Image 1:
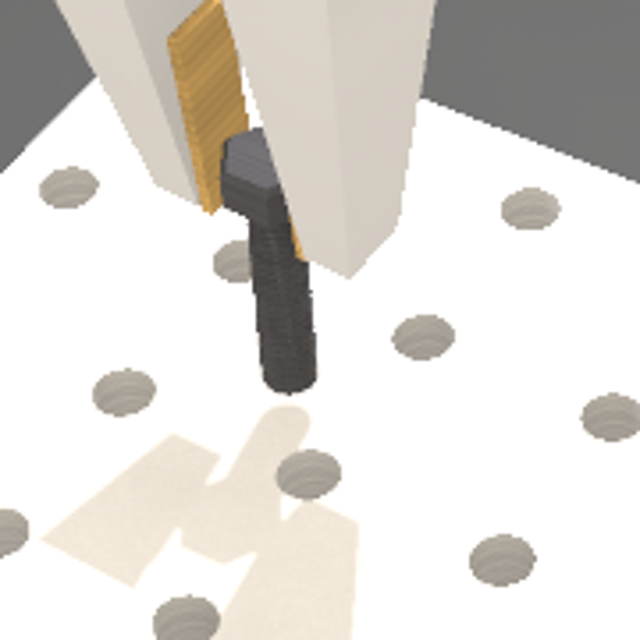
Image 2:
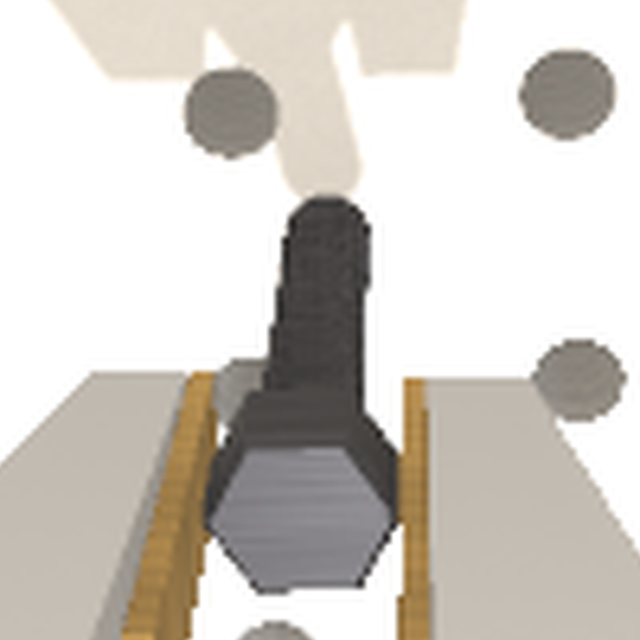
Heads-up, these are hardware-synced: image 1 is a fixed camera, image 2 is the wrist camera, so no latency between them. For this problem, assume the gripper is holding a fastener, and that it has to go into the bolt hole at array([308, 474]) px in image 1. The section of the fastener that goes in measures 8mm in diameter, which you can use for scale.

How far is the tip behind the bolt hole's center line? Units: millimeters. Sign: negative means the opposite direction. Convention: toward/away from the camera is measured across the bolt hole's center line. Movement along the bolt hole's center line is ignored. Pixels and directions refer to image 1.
+12.6
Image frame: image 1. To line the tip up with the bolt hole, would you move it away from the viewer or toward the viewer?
Toward
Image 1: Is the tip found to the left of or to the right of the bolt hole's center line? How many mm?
Left, 0.5 mm
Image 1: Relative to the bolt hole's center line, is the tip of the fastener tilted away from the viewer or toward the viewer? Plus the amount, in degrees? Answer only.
0°
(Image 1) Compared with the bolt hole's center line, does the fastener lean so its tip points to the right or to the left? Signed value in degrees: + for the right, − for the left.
-2
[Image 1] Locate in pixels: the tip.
[290, 375]
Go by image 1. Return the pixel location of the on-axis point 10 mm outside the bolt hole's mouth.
[301, 426]
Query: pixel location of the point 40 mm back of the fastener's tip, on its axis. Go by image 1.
[271, 168]
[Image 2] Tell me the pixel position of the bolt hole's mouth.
[230, 113]
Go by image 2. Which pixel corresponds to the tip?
[328, 232]
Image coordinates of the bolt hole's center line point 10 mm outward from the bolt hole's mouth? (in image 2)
[222, 156]
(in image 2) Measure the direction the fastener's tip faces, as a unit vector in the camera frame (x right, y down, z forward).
[0.05, -0.27, 0.96]
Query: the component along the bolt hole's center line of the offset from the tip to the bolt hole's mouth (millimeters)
6.7 mm
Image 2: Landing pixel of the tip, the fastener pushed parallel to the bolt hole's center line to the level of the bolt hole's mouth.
[329, 201]
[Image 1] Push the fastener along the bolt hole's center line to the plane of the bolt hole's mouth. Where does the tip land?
[295, 407]
